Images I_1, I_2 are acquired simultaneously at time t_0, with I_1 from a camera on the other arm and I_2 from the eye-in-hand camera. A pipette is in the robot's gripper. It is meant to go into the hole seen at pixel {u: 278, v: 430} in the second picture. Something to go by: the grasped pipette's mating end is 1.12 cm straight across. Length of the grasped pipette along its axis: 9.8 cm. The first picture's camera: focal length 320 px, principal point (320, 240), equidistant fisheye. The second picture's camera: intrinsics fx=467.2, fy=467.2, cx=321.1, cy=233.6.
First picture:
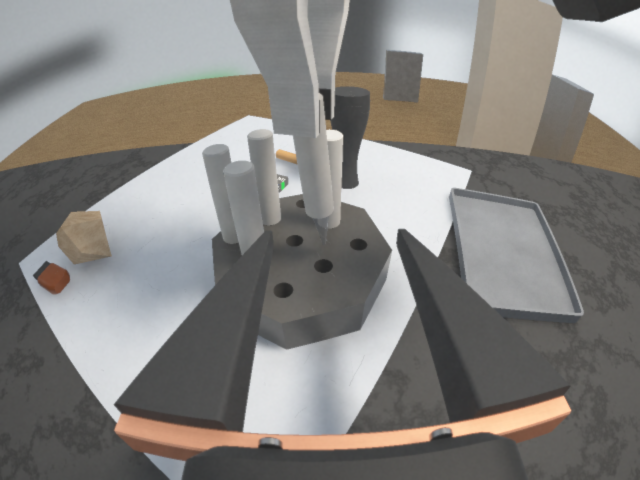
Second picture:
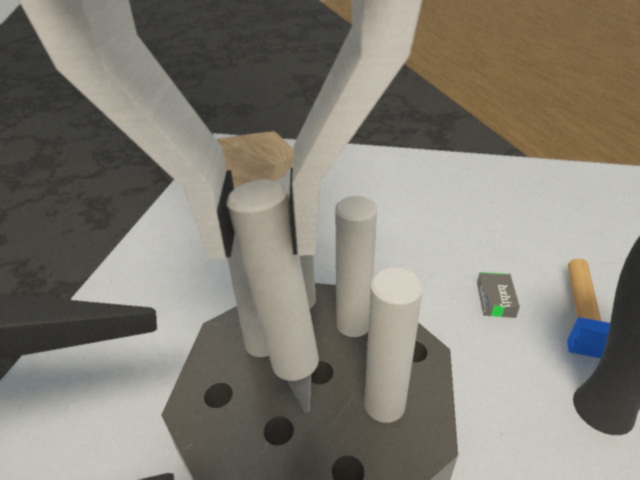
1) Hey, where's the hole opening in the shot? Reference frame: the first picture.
(323, 265)
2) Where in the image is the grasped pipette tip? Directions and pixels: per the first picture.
(324, 243)
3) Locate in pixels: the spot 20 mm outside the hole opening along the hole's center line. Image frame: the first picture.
(323, 242)
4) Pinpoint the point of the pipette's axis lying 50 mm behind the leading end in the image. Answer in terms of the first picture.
(315, 179)
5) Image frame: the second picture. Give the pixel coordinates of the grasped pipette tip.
(306, 410)
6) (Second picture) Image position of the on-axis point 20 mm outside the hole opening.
(274, 402)
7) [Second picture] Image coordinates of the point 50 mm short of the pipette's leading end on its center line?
(285, 319)
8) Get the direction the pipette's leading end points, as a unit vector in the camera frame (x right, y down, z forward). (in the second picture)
[0.12, 0.81, 0.57]
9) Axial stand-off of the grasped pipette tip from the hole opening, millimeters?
8 mm
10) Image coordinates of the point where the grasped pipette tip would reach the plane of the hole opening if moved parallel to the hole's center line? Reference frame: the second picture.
(307, 422)
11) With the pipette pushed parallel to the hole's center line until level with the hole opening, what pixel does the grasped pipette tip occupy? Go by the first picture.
(324, 252)
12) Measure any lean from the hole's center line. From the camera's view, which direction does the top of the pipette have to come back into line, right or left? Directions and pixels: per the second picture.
Right
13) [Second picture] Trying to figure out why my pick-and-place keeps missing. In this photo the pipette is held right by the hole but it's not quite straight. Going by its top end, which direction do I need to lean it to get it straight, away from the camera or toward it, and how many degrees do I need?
Toward the camera, 4°
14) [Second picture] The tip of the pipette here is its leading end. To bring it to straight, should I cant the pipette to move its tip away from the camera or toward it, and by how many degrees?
Tip away from the camera, 4°
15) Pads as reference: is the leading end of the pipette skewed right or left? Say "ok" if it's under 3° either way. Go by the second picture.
Right
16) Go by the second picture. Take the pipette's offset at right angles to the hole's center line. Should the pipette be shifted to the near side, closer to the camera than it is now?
Yes
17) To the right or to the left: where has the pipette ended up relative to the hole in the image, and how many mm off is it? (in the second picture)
To the right, 12 mm
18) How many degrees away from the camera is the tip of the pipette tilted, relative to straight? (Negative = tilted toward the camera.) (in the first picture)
4°
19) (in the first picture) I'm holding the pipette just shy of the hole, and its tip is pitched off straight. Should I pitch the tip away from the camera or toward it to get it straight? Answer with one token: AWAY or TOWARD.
TOWARD
